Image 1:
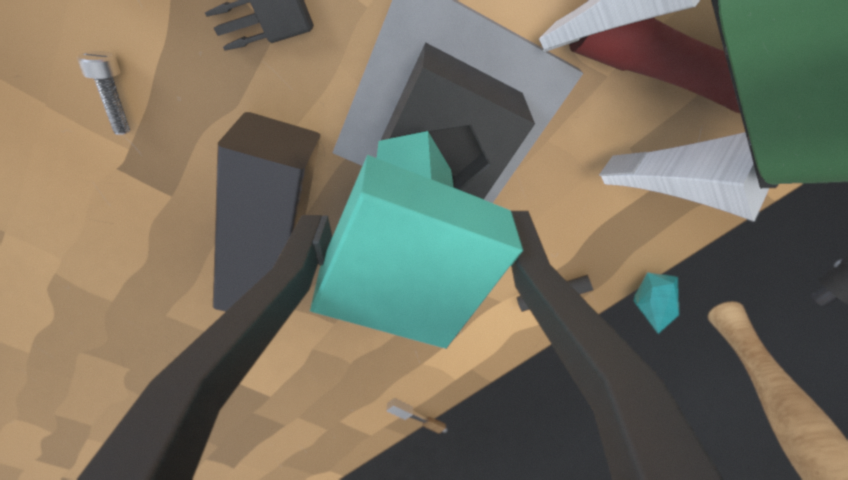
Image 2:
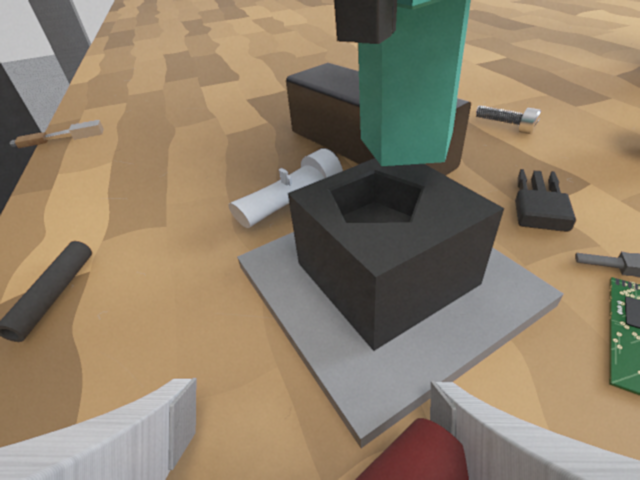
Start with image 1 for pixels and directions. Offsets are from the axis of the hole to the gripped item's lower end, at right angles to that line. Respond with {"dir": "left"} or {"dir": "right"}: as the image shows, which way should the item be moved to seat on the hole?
{"dir": "right"}
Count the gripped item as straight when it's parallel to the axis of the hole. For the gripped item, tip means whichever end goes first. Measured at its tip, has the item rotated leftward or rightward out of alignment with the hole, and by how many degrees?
Leftward, 3°
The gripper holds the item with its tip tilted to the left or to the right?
The tip is tilted to the left.
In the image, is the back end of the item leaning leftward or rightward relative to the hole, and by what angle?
Rightward, 3°
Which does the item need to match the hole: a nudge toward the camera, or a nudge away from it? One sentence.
It needs a nudge away from the camera.
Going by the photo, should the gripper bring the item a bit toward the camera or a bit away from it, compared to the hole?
A bit away from the camera, 3.2 mm.
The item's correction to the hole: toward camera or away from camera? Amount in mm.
Away from camera, 3.2 mm.
